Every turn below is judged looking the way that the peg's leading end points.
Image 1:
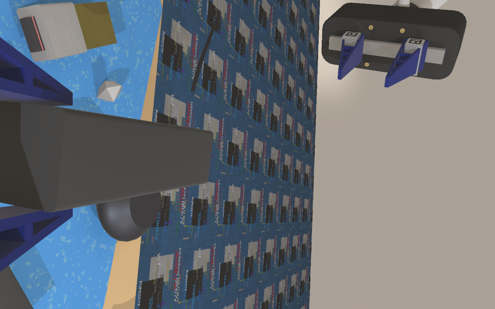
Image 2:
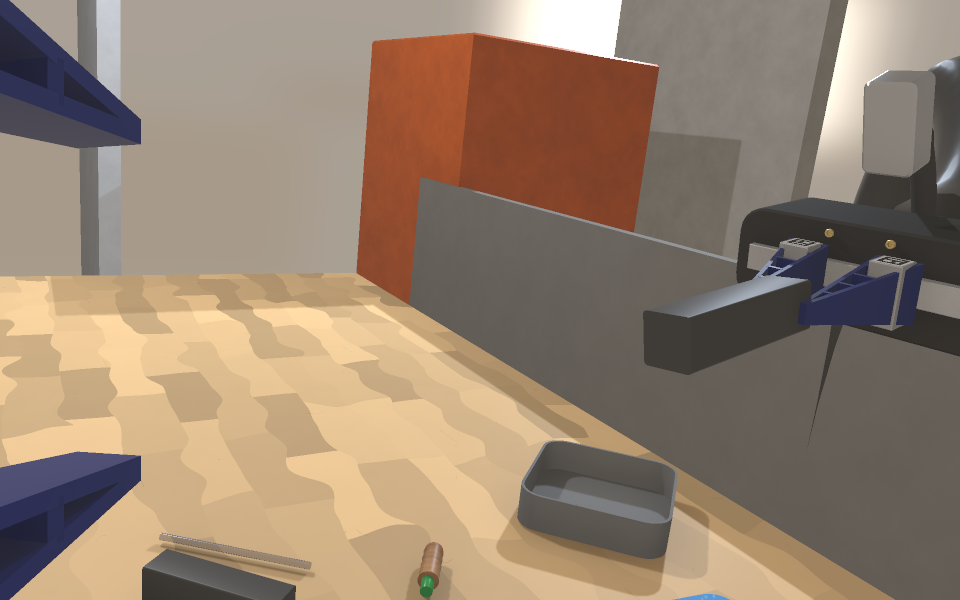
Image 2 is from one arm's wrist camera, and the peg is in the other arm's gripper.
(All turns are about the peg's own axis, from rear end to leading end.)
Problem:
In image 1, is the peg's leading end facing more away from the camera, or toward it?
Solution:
Away

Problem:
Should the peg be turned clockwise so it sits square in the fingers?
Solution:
No

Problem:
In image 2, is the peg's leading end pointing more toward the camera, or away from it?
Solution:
Toward

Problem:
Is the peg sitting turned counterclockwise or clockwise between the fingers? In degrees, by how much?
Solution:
7° clockwise
